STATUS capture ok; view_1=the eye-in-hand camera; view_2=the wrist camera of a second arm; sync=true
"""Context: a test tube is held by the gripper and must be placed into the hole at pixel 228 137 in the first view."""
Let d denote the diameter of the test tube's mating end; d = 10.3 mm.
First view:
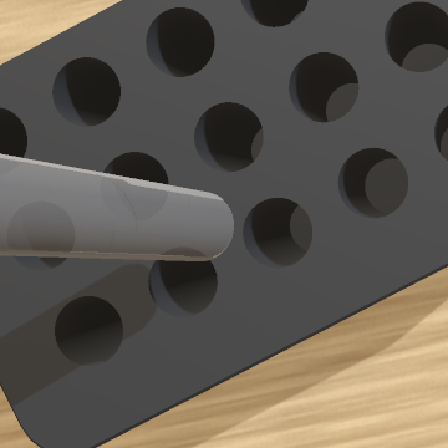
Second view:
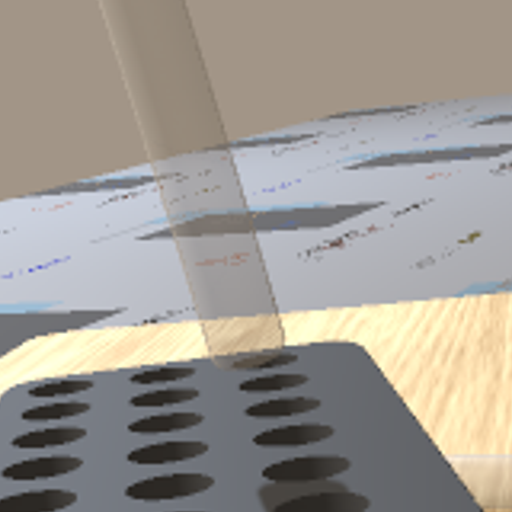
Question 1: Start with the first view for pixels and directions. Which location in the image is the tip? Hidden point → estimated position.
(205, 226)
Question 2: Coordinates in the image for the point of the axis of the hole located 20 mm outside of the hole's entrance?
(193, 127)
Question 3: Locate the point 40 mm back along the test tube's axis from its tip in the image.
(31, 208)
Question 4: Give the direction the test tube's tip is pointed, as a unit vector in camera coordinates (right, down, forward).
[0.24, 0.09, 0.97]
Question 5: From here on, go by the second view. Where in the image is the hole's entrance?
(167, 452)
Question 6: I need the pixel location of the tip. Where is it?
(250, 355)
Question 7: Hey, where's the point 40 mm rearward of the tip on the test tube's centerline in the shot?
(163, 68)
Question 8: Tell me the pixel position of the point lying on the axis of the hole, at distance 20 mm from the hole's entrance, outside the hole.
(149, 311)
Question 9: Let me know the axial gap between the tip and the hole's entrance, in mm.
13.4 mm
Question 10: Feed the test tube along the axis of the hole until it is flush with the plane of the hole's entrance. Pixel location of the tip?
(261, 452)
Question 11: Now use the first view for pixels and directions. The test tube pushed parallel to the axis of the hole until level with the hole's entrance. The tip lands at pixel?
(227, 224)
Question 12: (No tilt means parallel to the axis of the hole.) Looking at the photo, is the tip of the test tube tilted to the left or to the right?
To the right.
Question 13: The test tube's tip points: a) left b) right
b
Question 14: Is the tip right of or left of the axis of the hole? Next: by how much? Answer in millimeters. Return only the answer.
Left, 0.1 mm
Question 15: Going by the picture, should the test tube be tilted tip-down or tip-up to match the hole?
tip-up
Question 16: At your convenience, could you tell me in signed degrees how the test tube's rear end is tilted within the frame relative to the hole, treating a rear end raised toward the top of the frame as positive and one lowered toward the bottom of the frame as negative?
+5°
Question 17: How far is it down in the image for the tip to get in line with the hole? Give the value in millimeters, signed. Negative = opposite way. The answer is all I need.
-14.3
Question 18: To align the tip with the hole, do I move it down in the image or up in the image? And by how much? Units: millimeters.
Up, 14.3 mm
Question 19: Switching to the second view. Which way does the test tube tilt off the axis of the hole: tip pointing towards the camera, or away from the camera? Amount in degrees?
Away, 8°
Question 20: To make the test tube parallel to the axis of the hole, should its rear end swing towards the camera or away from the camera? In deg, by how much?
Away, 8°
